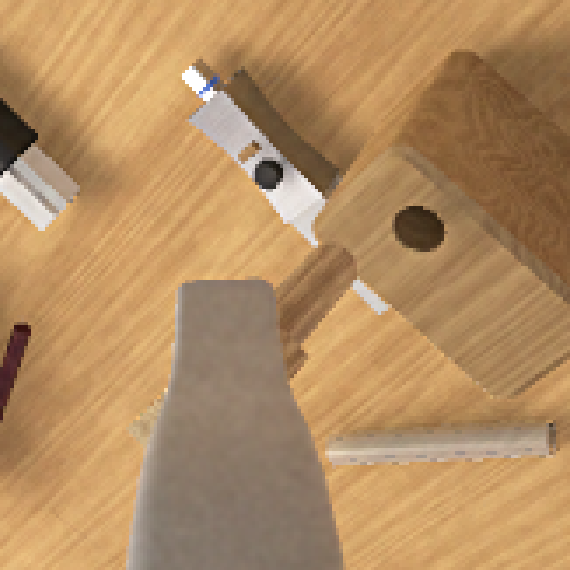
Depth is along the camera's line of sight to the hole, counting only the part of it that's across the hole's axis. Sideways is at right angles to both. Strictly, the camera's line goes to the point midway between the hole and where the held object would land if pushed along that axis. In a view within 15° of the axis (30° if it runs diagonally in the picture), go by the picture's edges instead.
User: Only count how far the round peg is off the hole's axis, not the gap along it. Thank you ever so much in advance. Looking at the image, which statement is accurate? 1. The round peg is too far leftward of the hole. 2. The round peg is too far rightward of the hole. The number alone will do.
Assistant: 1

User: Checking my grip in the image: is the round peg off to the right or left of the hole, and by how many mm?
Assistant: Left, 8.9 mm

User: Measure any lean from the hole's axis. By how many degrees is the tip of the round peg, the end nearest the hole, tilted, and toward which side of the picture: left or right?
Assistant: 4° to the right

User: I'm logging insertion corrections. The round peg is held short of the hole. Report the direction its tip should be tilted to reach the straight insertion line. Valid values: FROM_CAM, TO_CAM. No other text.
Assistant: TO_CAM

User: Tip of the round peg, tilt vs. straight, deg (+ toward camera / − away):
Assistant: -9°

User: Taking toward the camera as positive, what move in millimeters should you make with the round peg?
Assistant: 5.1 mm
